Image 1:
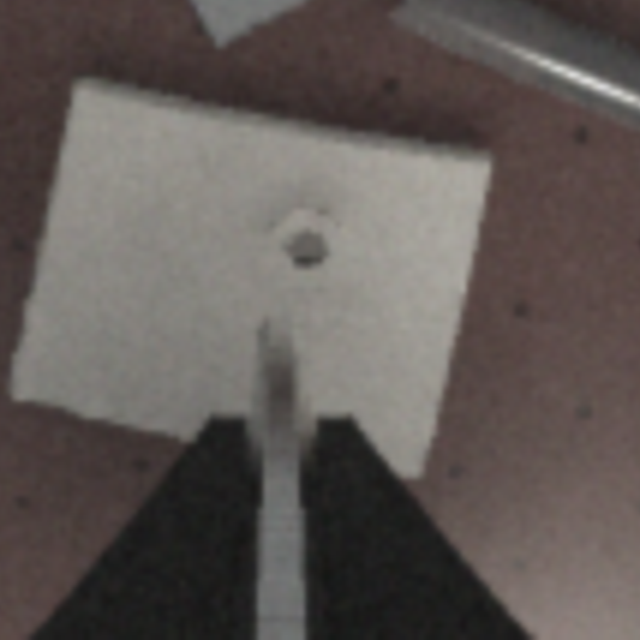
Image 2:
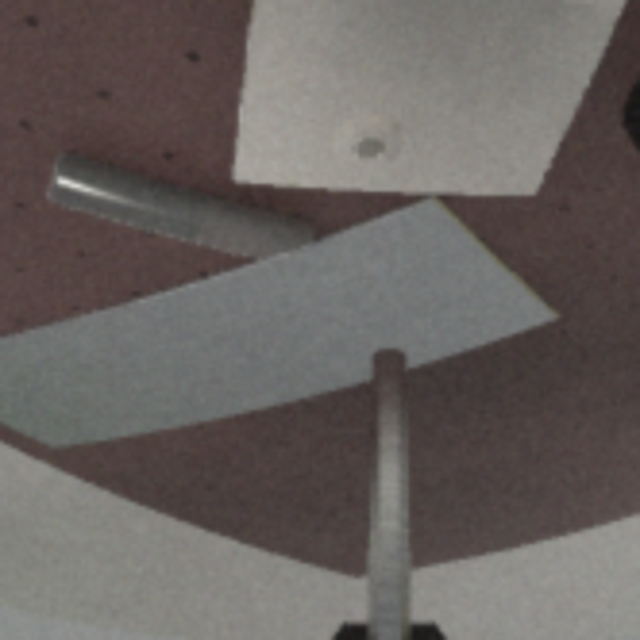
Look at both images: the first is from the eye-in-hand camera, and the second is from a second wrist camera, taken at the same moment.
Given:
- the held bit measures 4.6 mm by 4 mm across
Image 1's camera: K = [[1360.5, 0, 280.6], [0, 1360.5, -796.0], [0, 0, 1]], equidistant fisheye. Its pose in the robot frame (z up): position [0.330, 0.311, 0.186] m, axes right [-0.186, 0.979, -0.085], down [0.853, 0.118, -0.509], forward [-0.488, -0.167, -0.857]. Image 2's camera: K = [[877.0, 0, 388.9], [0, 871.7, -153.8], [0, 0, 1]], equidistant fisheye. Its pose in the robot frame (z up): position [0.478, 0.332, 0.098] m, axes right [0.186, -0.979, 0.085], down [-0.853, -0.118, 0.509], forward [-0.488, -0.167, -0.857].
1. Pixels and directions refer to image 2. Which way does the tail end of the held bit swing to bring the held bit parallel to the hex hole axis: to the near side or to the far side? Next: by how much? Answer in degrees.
2° to the near side

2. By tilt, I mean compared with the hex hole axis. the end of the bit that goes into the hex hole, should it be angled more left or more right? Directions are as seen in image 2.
left

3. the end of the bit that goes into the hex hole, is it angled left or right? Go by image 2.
right

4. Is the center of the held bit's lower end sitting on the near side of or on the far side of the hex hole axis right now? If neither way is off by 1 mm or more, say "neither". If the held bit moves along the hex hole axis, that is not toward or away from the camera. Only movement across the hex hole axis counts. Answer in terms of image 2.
neither

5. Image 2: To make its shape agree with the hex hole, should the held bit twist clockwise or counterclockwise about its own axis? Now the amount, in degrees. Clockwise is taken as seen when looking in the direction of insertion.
Hard to tell from this view: somewhere between 41° clockwise and 1° counterclockwise. A closer look or another angle would help.
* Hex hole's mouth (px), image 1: x=306, y=250
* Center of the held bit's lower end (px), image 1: x=281, y=329
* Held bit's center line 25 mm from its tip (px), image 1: x=281, y=400
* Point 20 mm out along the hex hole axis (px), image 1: x=293, y=288
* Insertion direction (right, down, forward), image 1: [0.08, 0.51, 0.86]
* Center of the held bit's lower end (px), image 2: x=389, y=353
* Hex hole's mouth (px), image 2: x=369, y=149
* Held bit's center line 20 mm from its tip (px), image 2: x=389, y=495
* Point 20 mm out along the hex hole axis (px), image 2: x=379, y=255
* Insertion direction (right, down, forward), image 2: [-0.08, -0.51, 0.86]
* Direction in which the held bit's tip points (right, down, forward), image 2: [0.00, -0.54, 0.84]
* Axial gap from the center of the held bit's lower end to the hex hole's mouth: 36.0 mm
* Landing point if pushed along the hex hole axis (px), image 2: x=369, y=148
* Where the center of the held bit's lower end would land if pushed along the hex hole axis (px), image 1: x=306, y=252

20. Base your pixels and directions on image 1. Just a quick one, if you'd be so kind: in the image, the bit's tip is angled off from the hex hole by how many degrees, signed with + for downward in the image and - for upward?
+2°

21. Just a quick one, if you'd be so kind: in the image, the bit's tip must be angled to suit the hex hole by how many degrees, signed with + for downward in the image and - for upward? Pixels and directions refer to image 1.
-2°
